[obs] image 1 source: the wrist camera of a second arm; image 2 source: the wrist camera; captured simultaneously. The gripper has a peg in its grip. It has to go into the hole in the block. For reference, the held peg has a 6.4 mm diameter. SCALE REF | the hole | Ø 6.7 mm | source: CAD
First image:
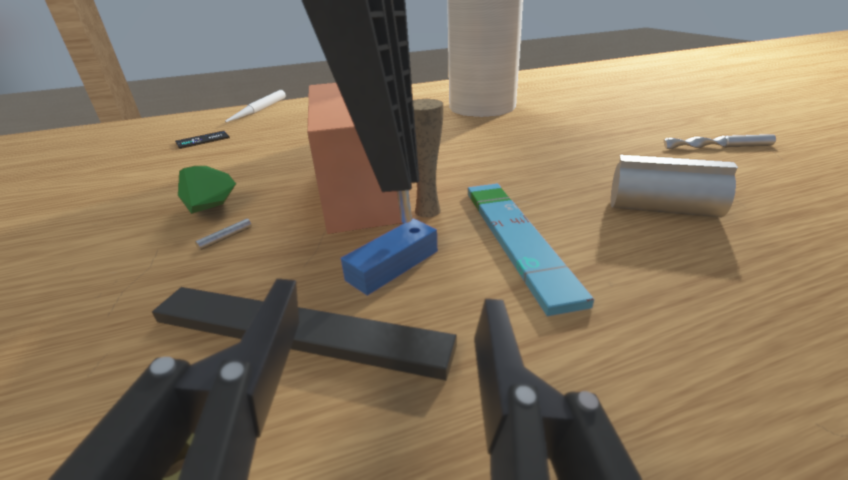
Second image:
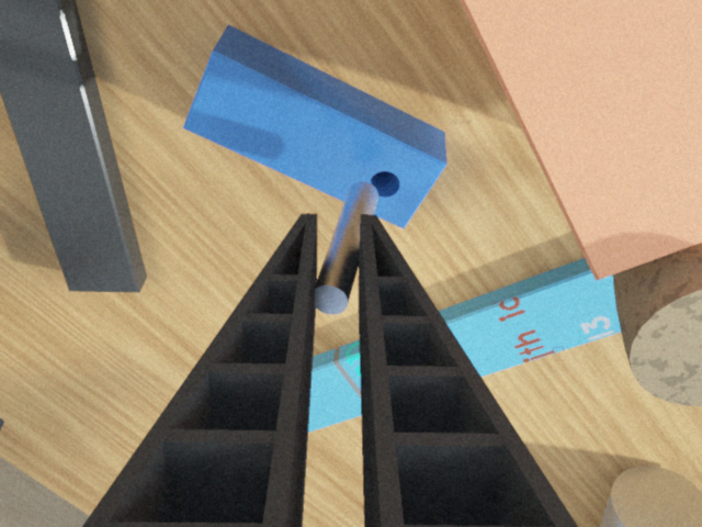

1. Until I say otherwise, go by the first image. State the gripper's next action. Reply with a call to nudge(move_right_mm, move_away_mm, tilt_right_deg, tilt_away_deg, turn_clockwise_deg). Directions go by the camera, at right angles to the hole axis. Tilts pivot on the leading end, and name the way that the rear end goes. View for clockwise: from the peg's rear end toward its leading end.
nudge(4.1, 2.9, 3, 6, 0)
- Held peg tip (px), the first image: [406, 219]
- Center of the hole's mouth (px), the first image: [414, 230]
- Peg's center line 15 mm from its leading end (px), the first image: [403, 196]
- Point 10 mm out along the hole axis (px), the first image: [413, 215]
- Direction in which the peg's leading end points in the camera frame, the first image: [0.08, 0.78, 0.62]
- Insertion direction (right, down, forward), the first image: [0.04, 0.84, 0.54]
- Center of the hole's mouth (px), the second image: [384, 184]
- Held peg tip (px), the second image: [363, 194]
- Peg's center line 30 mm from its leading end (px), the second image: [335, 282]
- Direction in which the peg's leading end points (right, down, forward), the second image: [0.18, -0.59, 0.79]
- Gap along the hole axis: 9.2 mm
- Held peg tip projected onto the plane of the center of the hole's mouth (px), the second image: [365, 172]
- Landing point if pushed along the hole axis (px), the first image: [407, 233]
